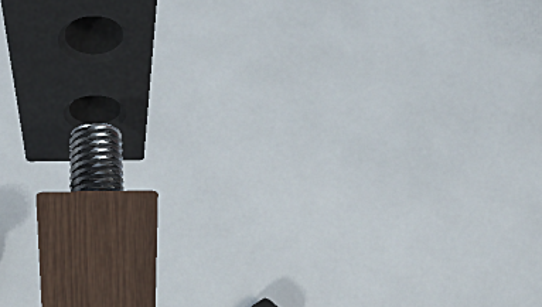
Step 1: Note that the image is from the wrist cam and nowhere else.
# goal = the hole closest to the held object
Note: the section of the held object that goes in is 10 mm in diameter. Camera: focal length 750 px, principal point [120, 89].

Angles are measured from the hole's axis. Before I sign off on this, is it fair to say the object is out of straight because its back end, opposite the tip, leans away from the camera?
Yes

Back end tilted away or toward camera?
away

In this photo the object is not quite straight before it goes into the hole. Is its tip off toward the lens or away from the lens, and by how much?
Toward the lens, 2°

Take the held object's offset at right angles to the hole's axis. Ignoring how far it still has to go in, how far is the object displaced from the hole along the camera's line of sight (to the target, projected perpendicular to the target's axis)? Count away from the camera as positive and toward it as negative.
-7 mm
